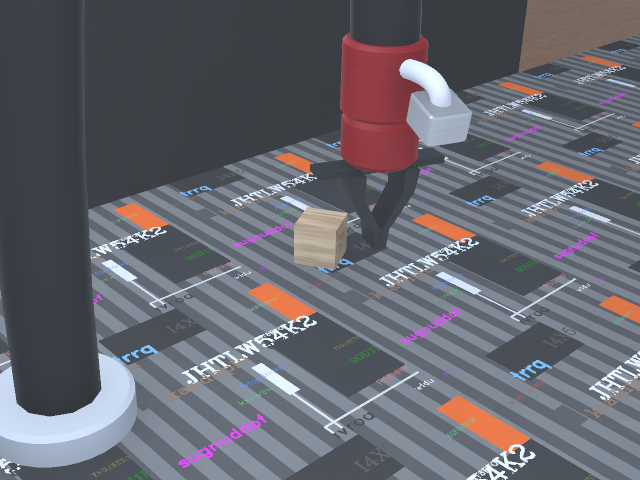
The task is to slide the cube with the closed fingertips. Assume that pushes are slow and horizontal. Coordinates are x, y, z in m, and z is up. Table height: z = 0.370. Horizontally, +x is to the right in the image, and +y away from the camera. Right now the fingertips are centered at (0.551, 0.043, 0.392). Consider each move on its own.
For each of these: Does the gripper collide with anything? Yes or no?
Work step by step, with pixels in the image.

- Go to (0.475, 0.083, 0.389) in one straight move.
Path of the gripper's tip: (373, 242) to (279, 220)
Height above the table: 0.022 m to 0.019 m
After 0.013 m, a finger hits the cube at (343, 219).
Answer: Yes

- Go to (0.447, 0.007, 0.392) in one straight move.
Path of the gripper's tip: (373, 242) to (239, 261)
Height above the table: 0.022 m to 0.022 m
After 0.016 m, a finger hits the cube at (339, 226).
Answer: Yes

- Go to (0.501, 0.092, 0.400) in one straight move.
Path of the gripper's tip: (373, 242) to (311, 204)
Height above the table: 0.022 m to 0.030 m
After 0.016 m, a finger hits the cube at (344, 216).
Answer: Yes
